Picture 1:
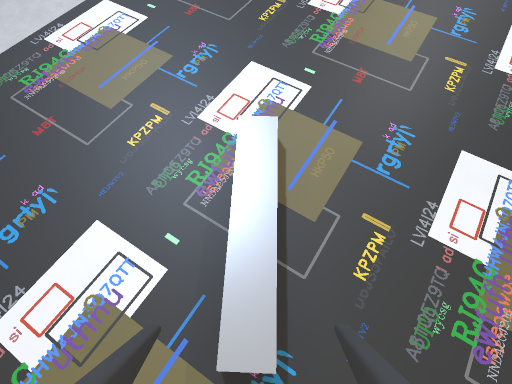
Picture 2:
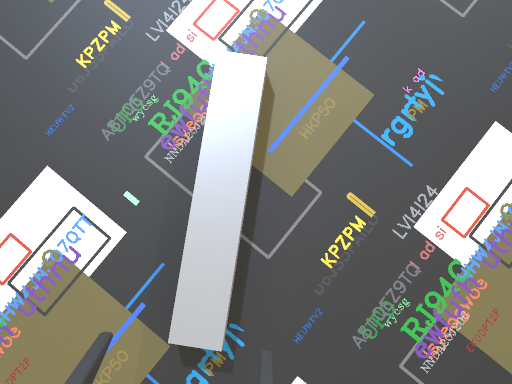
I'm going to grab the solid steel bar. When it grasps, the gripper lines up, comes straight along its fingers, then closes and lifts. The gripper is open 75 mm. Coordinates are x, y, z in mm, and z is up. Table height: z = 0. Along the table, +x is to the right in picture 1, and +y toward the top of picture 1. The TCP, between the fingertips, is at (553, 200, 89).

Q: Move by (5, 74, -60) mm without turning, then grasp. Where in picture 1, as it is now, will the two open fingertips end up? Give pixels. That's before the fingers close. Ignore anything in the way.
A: (205, 226) and (310, 225)

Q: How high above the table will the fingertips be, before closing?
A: 29 mm

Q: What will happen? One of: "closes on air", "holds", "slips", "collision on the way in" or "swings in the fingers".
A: closes on air

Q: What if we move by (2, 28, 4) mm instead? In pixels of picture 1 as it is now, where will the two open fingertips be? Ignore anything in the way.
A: (171, 263) and (333, 262)

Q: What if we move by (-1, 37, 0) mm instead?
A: (170, 246) and (322, 245)
